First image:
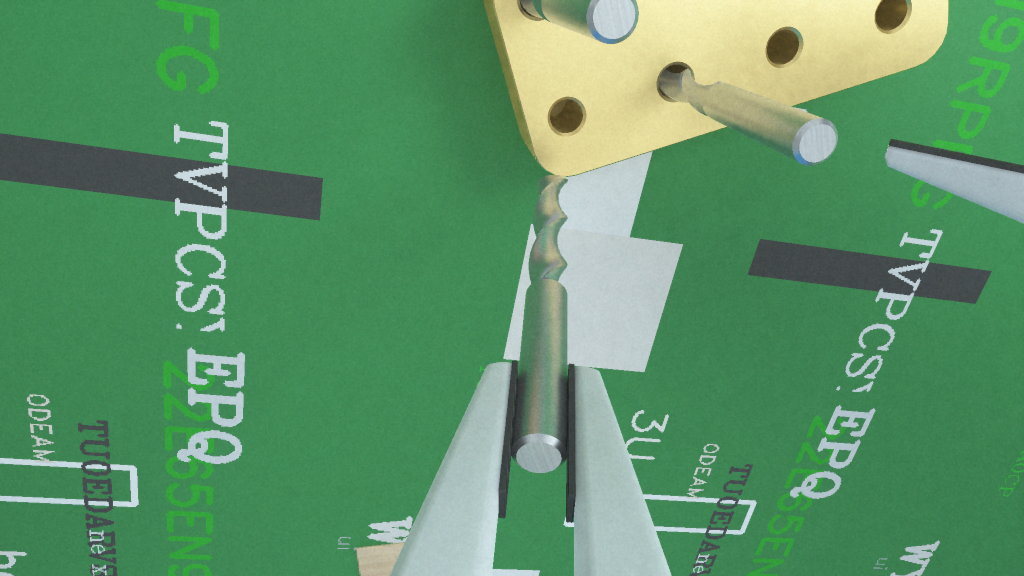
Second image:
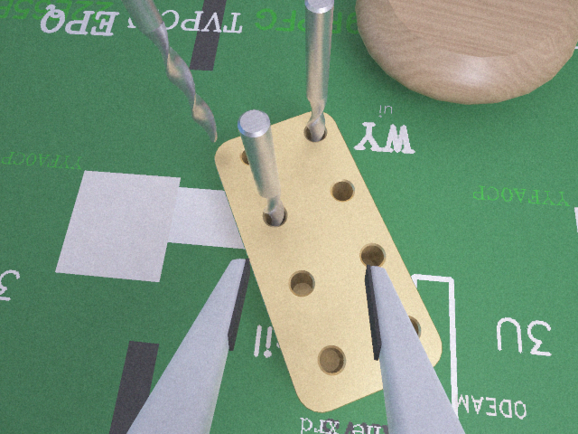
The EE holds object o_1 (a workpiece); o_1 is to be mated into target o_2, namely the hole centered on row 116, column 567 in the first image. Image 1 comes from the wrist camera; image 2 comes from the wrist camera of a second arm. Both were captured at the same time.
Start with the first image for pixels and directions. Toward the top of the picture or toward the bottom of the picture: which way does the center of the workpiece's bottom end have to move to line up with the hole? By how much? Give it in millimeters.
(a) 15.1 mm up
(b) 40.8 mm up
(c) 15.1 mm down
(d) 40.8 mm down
a

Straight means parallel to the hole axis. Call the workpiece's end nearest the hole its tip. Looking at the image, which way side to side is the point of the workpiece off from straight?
Right

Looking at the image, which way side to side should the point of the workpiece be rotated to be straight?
Left

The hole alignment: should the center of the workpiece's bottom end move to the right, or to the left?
Right

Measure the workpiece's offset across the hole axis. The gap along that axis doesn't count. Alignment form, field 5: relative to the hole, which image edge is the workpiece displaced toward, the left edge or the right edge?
Left edge

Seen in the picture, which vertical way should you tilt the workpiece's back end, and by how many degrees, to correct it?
Up, 9°

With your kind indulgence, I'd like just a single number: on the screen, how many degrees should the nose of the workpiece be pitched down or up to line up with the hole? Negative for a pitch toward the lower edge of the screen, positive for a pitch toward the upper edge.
-9°
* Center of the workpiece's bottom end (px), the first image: (552, 181)
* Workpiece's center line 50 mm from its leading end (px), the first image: (547, 283)
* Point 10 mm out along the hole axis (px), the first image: (574, 124)
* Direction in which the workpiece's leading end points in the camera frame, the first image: [0.07, -0.56, 0.83]
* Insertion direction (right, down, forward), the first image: [-0.13, -0.42, 0.90]
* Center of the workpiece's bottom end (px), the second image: (213, 135)
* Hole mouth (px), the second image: (251, 155)
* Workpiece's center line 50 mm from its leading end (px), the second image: (157, 36)
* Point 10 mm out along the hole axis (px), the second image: (248, 144)
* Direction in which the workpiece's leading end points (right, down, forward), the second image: [0.22, 0.49, 0.84]
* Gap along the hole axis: 10.5 mm
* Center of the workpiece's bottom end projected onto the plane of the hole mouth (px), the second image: (218, 147)
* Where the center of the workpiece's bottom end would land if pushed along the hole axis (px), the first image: (545, 171)
